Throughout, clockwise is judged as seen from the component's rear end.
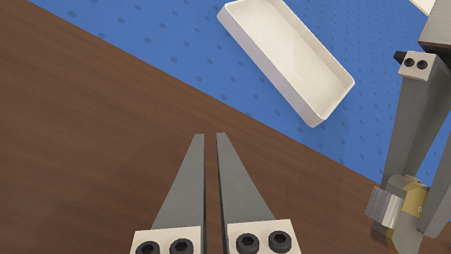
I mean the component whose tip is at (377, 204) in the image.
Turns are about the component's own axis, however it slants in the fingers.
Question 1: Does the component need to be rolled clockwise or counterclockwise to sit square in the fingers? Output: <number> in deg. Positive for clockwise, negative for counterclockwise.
-3.9
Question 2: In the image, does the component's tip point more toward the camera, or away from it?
Toward
